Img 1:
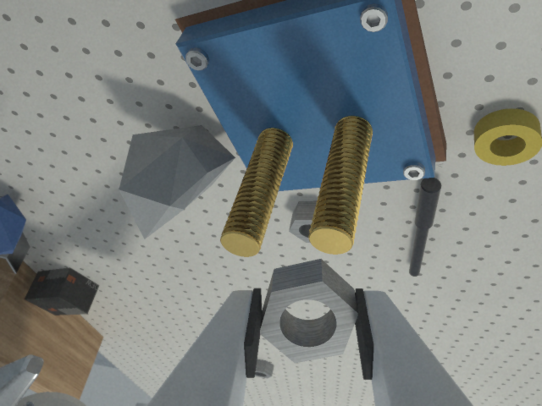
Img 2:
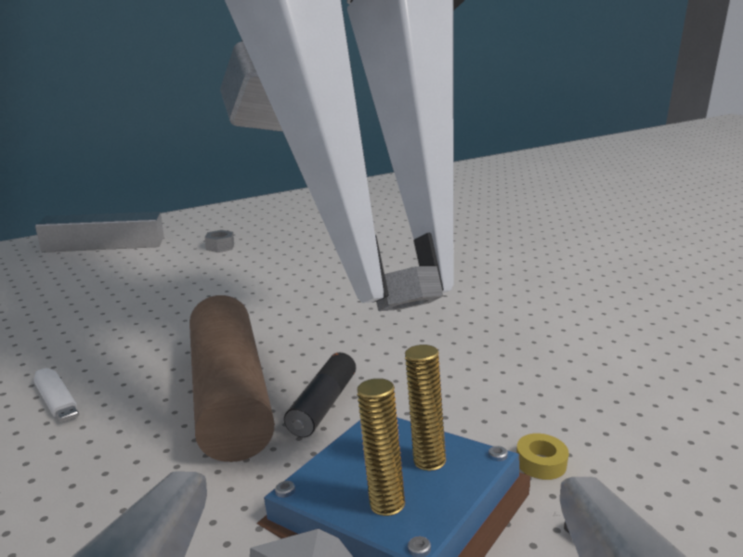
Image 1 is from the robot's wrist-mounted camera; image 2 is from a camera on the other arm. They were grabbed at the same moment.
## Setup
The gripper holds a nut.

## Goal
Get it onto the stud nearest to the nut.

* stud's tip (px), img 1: (330, 241)
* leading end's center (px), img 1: (307, 297)
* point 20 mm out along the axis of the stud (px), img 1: (316, 310)
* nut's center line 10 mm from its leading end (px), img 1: (308, 323)
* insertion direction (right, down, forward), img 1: [0.24, -0.75, 0.62]
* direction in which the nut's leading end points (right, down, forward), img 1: [0.06, -0.38, 0.92]
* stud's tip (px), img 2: (421, 351)
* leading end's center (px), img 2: (410, 304)
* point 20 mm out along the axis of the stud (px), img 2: (417, 296)
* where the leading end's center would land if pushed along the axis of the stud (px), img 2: (414, 352)
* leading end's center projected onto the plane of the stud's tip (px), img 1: (321, 238)
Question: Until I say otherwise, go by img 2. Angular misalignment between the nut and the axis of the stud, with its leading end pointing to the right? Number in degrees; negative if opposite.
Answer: 8
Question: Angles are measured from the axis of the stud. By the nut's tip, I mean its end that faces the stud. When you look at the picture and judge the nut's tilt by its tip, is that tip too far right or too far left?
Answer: The tip is too far right.
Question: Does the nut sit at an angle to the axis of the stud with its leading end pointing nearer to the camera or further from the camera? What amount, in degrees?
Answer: nearer, 29°
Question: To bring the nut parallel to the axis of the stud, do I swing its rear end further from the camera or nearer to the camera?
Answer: nearer
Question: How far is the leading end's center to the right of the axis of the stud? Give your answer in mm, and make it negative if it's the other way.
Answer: -2.4
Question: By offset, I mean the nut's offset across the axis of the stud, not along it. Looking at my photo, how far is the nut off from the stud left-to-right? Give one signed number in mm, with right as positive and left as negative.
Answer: -2.4 mm
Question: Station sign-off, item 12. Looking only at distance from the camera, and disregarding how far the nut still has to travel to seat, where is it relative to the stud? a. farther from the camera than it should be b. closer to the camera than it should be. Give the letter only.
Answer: b
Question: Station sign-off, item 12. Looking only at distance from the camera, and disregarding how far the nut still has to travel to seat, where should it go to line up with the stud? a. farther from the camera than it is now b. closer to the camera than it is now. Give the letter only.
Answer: a
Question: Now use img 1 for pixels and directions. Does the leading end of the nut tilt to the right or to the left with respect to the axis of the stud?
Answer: left
